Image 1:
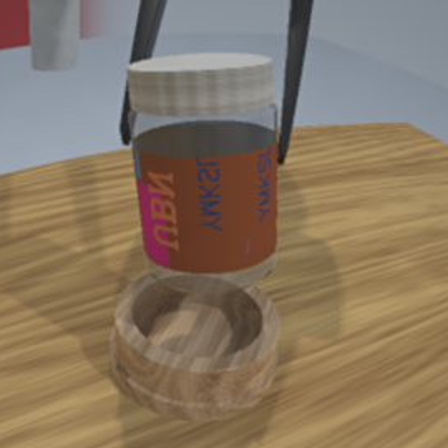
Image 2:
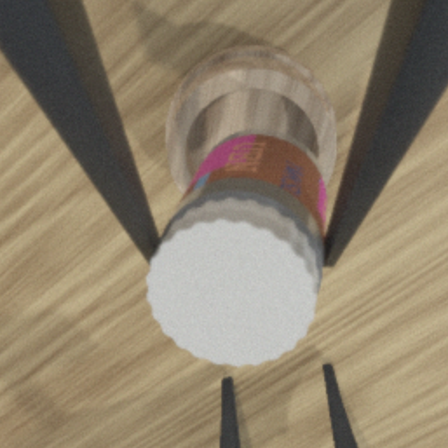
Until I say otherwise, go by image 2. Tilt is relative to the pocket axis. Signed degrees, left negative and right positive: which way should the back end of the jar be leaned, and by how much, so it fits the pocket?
+8°
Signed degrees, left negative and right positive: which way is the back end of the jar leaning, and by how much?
-8°
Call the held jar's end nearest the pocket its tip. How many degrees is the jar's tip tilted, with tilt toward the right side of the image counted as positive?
8°
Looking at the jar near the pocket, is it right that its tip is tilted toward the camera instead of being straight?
No
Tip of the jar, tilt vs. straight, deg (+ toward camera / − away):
-4°
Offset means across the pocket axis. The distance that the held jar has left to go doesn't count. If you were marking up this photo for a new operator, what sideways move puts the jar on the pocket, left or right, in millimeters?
Left, 2.5 mm
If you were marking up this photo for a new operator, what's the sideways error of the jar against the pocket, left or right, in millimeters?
Right, 2.5 mm
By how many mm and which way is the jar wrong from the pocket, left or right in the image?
2.5 mm right
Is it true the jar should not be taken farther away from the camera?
Yes
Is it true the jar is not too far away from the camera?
No
